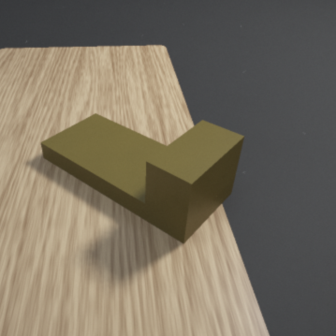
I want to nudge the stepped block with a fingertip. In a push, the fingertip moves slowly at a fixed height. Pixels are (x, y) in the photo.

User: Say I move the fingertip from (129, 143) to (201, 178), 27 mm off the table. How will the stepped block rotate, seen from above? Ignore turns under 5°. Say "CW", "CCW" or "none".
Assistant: none
